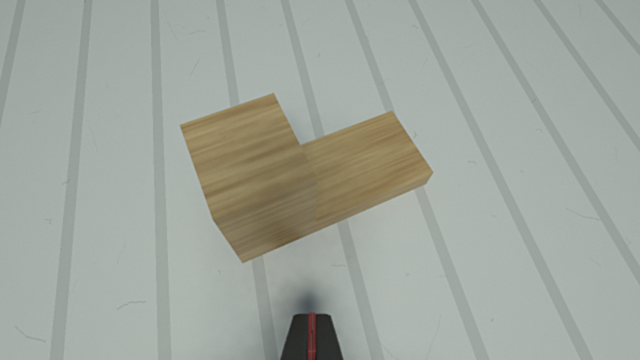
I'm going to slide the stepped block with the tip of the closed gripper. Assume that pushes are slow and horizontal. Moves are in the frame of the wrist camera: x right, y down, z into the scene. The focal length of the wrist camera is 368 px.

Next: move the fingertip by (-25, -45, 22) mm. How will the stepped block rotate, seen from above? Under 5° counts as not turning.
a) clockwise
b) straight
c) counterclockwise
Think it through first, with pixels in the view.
The push goes from (312, 319) to (261, 210).
In the view, it goes mostly up.
The center of mass is at (288, 180). Projected to the push's height, it's at (286, 167).
The push's line passes left of the center of mass.
Pushing up, left of the center of mass, turns it clockwise.
Answer: a

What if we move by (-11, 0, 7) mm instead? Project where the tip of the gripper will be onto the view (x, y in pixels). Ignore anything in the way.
(288, 313)
